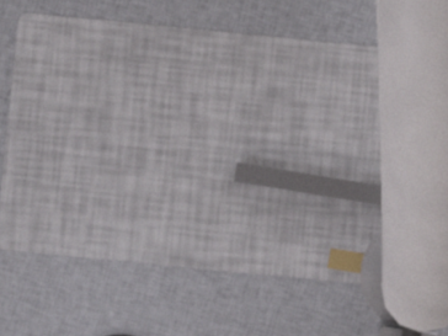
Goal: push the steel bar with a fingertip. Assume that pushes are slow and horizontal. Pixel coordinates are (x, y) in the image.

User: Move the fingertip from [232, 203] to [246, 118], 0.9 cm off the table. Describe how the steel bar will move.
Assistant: It slides, and turns clockwise by about 25° (seen from above).
